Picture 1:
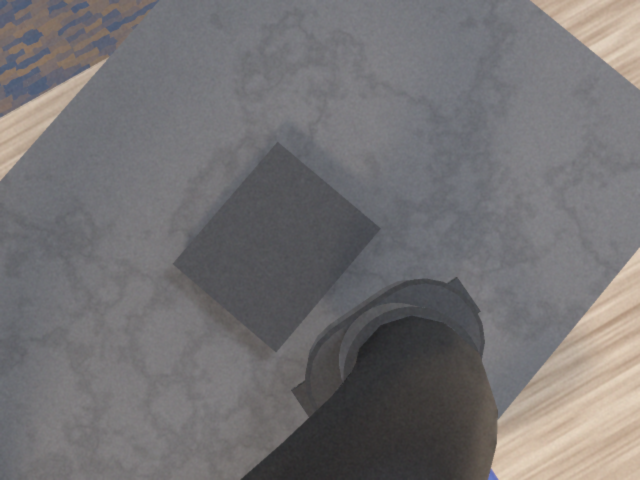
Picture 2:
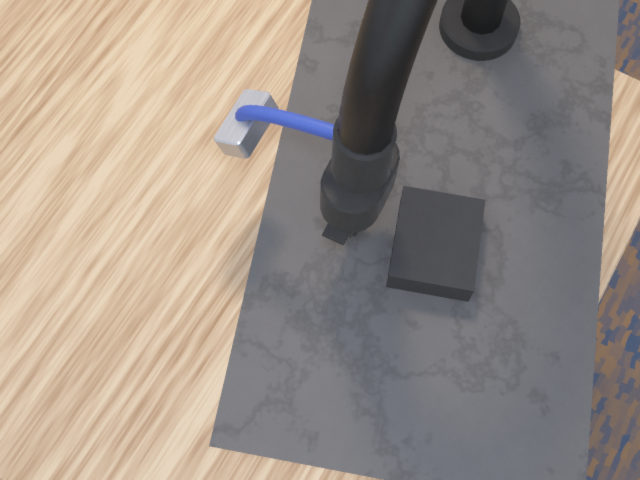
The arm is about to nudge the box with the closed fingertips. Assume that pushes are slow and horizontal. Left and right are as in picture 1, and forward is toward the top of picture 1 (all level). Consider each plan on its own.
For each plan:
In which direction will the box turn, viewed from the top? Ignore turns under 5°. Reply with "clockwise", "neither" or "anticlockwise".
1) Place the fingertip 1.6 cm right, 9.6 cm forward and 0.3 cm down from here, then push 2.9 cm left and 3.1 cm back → clockwise
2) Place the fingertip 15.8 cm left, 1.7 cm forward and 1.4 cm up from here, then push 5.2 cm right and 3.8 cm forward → clockwise
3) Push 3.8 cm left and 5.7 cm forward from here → anticlockwise
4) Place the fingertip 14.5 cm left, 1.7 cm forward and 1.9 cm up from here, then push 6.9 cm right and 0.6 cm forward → anticlockwise
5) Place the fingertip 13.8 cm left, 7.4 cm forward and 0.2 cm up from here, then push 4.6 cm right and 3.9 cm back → anticlockwise
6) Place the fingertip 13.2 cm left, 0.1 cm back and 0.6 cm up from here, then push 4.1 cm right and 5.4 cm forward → clockwise
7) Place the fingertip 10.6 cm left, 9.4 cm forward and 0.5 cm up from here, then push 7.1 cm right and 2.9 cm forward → clockwise
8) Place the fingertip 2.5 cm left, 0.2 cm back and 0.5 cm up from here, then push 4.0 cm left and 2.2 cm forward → clockwise
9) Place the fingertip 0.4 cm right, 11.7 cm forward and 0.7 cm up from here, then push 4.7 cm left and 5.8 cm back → clockwise
